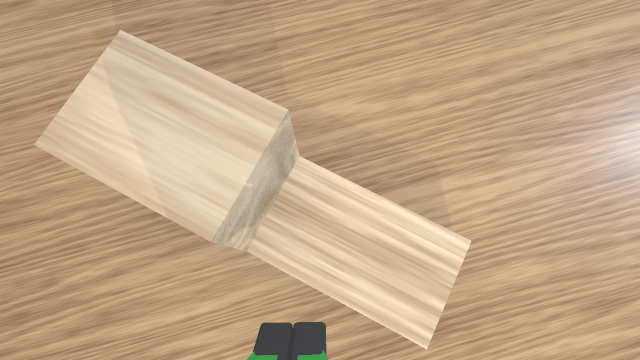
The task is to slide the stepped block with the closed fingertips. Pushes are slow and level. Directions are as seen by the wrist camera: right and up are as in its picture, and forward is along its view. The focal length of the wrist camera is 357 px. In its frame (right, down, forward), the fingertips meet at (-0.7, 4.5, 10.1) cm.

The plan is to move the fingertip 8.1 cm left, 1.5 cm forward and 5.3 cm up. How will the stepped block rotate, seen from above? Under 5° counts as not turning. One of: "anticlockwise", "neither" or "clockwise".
neither
